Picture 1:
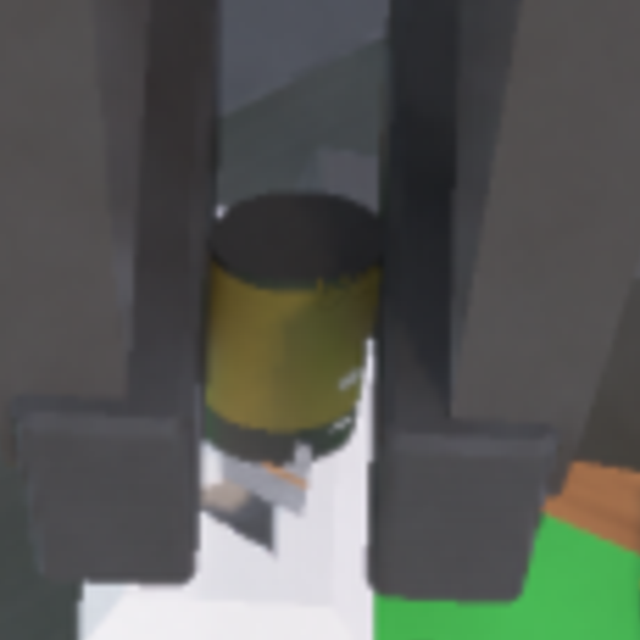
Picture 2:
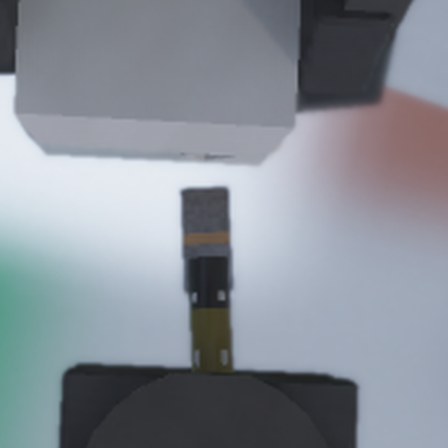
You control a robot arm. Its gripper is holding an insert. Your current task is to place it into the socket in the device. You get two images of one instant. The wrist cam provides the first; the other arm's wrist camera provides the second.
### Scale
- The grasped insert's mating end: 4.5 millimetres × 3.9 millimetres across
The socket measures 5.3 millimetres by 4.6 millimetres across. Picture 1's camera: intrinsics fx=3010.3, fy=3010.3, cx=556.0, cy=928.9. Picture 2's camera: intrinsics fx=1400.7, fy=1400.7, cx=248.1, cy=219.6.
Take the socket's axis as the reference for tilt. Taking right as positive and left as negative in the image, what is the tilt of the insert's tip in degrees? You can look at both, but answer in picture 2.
-5°
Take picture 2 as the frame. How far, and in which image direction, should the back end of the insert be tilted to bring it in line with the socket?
5° to the left
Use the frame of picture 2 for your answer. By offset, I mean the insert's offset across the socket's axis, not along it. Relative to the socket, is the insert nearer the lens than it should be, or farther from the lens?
Nearer
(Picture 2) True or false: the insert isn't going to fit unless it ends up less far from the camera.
False
